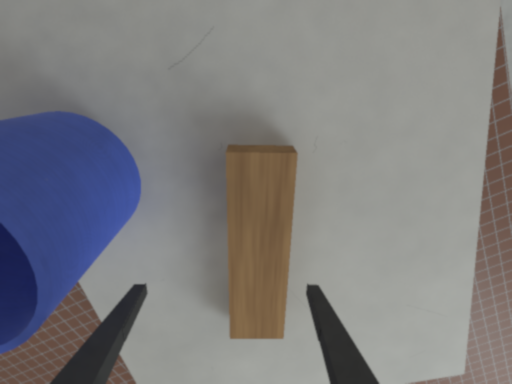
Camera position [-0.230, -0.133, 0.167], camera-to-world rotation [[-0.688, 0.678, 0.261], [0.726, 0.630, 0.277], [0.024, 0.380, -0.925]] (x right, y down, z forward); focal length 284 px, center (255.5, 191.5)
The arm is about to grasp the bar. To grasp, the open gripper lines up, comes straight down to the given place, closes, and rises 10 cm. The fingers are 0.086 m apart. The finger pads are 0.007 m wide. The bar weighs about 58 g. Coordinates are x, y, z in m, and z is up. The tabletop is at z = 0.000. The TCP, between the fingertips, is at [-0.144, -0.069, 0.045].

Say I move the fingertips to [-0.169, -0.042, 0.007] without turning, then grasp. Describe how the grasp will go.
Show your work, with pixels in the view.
Open fingertips: [220, 248] and [349, 249]
Their height above the table: 0.007 m
Way in: clear.
The fingers overlap it by 0.011 m from their tips.
Width at the pads: 0.038 m
Once gripped, the pads press on it head-on.
Weight: about 58 g
Center of mass: [258, 251], 0.000 m horizontally from the middle of where it's gripped
The pads can hold that.
Answer: It's held firmly, and lifts cleanly.
